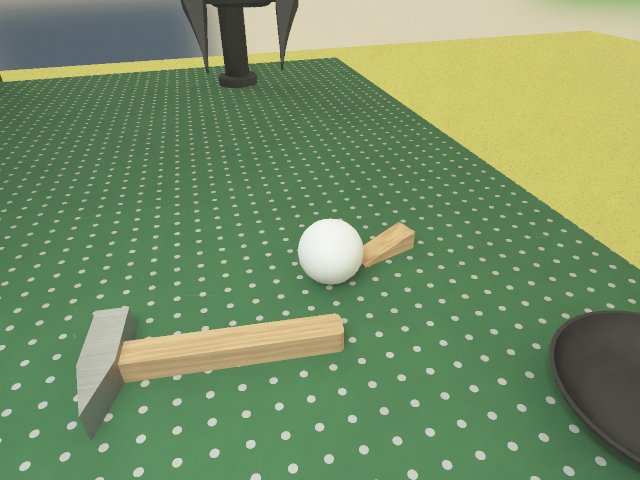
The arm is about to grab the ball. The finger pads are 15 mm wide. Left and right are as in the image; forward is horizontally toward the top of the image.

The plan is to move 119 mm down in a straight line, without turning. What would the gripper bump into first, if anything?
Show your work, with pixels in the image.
Path of the gripper's tip: [244, 68] to [254, 157]
Height above the table: 147 mm to 29 mm
Nothing is in the way.
Answer: Nothing
